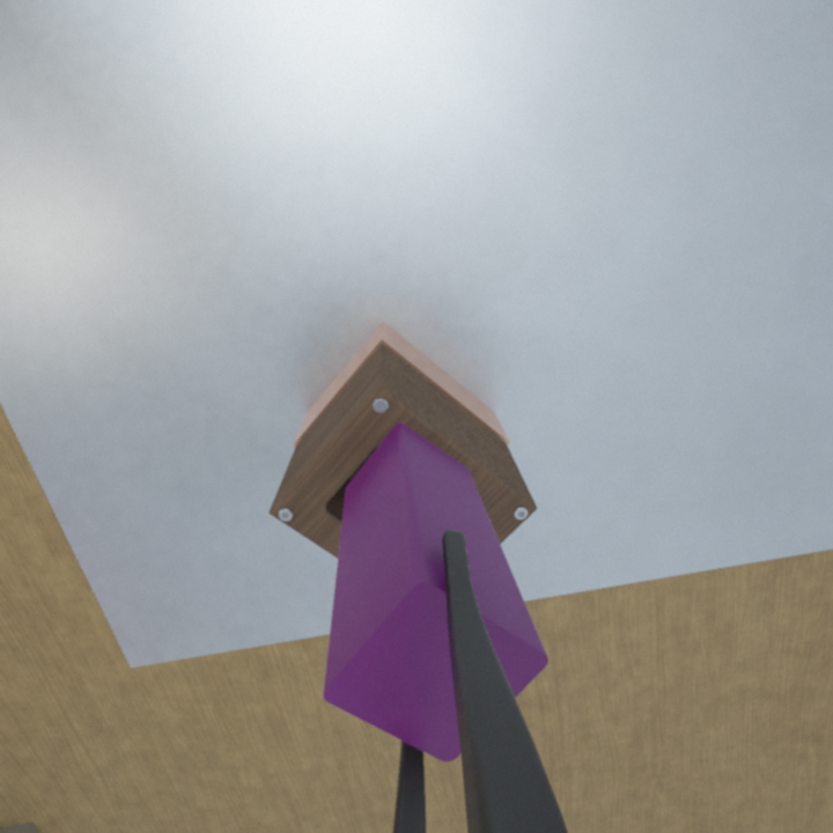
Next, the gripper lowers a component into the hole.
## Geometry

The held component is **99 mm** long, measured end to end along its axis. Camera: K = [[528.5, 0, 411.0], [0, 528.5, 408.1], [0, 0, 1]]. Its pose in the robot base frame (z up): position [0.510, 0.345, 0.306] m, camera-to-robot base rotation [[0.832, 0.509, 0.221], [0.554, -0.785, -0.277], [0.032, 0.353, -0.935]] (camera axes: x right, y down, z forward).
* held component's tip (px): [407, 481]
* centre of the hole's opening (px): [389, 502]
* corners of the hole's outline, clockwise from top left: [382, 441], [457, 496], [396, 559], [322, 509]
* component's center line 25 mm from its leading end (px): [412, 512]
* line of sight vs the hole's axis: 31°
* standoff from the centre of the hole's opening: 5.0 mm
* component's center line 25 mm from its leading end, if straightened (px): [409, 515]
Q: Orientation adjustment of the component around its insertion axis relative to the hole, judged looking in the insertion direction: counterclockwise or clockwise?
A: clockwise
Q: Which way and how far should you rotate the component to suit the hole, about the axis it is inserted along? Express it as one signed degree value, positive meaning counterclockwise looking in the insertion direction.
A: -3°
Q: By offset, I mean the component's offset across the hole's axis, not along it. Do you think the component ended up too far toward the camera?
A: Yes
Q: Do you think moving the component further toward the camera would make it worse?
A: Yes
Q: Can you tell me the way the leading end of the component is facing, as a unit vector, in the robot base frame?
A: [0.00, -0.06, -1.00]
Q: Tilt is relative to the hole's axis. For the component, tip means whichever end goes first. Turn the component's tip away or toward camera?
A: toward
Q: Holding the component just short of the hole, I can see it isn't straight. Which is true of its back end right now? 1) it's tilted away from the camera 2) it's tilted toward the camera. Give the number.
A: 2
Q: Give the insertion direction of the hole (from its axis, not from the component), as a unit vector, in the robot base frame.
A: [0.00, 0.00, -1.00]
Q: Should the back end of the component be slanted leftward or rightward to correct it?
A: It should be slanted leftward.
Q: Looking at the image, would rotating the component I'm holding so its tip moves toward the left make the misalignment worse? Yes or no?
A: Yes
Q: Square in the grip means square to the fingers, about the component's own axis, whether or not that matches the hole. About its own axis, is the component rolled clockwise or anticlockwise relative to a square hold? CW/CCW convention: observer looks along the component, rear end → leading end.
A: clockwise
